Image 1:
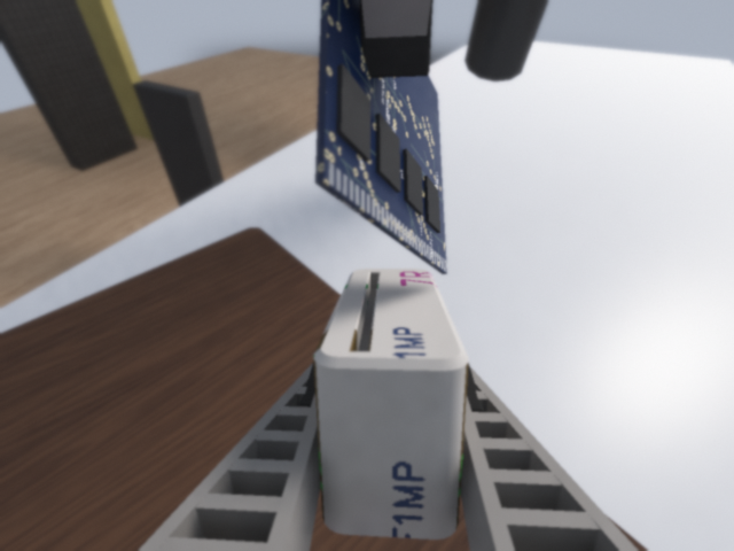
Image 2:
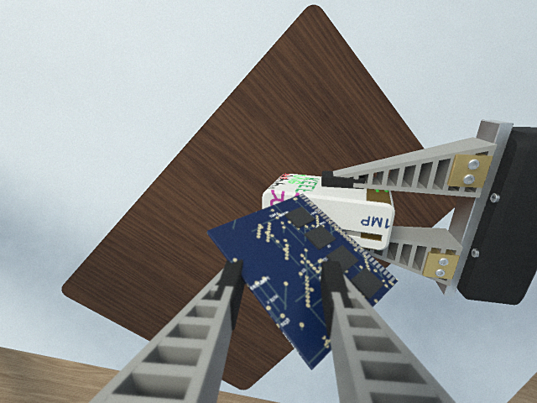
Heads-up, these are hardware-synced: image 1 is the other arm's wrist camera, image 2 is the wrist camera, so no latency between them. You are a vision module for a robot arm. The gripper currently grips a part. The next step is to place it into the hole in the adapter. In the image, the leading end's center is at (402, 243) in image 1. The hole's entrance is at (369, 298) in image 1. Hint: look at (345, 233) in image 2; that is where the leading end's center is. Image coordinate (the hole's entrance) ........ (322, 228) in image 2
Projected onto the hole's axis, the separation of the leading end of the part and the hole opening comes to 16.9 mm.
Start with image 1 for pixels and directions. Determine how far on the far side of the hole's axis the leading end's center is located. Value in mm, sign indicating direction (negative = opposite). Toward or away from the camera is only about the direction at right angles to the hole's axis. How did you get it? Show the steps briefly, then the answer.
Image 1: leading end at (402, 243), hole at (369, 298)
Image 2: leading end at (345, 233), hole at (322, 228)
Let g be the gap along the axis, d the offset away from image 1's camera, and s the offset to the right in image 1
s ≈ 7.9 mm
In image 1 it looks 12.0 mm out along the axis: 0.95 g + 0.3 d - 0.01 s = 12.0
In image 2 it looks 11.3 mm across the axis (right is positive): -0.97 d - 0.22 s = 11.3
Solving: g = 17.0 mm, d = -13.4 mm
Answer: -13.4
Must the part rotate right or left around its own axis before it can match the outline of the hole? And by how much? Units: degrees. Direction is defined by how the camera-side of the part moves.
24° right
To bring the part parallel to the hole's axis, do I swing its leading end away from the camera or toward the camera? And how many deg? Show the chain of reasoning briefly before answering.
If it were straight, the part would be seen about 81° from end-on
It's seen about 109° from end-on
Its tail end leans 109 - 81 = 28° away from the camera, so its leading end points toward the camera
Answer: 28° away
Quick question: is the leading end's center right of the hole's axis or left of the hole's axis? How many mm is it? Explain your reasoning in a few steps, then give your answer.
Leading end at (402, 243), hole at (369, 298)
Gap along the axis ≈ 16.9 mm
Pushed straight in, it lands at (401, 316)
Its miss has a component of 31.7 px right
Scale that way ≈ 4.0 px/mm
Offset = 31.7 / 4.0 = 7.9 mm
Answer: 7.9 mm right
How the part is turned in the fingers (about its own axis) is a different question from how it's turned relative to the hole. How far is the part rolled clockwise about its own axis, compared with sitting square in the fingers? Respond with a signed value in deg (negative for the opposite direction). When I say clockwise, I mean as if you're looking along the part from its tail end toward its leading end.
24
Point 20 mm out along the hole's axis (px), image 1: (368, 223)
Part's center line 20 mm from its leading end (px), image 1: (400, 162)
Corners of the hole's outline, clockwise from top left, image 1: (370, 271), (379, 271), (368, 350), (351, 350)
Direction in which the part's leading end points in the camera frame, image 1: [0.00, 0.97, -0.22]
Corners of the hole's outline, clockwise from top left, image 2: (270, 218), (382, 235), (381, 240), (270, 223)
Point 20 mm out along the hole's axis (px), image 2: (316, 245)
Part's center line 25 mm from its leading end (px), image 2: (314, 252)
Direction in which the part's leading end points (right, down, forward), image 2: [0.74, -0.28, 0.61]
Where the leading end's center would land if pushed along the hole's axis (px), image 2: (347, 219)
